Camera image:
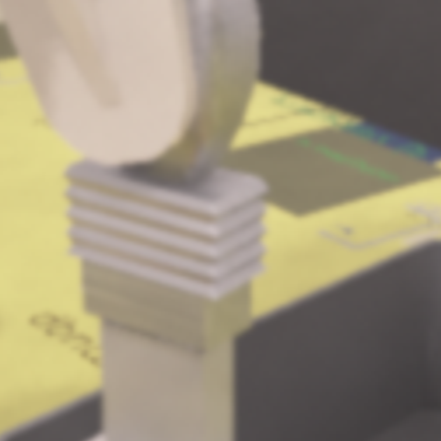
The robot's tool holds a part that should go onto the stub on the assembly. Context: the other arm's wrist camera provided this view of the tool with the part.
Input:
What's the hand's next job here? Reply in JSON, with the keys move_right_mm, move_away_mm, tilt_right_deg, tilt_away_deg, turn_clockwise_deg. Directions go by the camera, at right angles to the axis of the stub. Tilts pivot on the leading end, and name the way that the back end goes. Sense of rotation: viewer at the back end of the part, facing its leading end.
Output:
{"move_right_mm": -0.2, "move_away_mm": 0.0, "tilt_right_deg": 0, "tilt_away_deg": 0, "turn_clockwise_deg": 0}
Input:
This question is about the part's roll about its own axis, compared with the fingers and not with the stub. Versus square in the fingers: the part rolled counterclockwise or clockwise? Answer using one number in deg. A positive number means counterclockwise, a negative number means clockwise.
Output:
-10
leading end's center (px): [166, 319]
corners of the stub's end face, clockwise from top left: [99, 320], [130, 303], [232, 335], [203, 353]
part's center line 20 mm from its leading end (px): [165, 185]
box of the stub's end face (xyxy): [99, 303, 232, 353]
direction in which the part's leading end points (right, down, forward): [-0.05, 0.90, 0.43]
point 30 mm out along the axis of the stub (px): [162, 123]
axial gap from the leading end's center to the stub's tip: 1.4 mm
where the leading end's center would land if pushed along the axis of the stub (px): [166, 328]
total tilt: 0°
